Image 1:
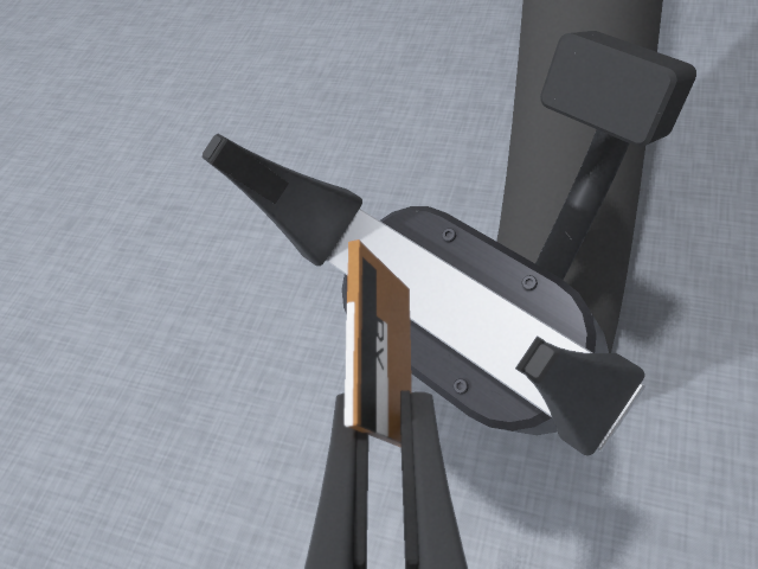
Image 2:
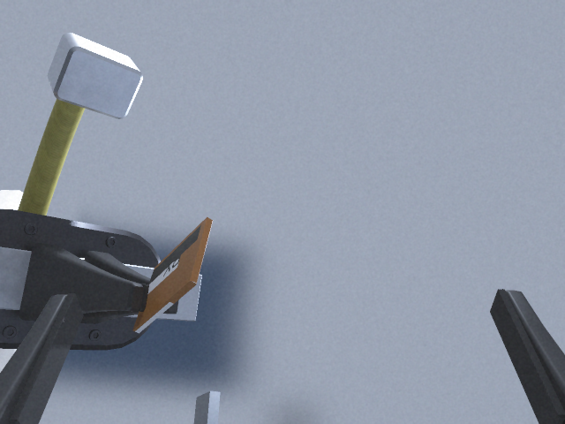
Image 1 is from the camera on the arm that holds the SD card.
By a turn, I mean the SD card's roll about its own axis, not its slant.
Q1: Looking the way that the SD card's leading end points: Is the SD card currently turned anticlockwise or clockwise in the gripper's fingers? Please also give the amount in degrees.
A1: 23.1° anticlockwise
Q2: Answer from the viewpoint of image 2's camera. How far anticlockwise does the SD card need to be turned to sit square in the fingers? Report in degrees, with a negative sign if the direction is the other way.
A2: 23.1
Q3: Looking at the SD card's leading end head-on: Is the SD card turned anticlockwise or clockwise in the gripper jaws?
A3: Clockwise
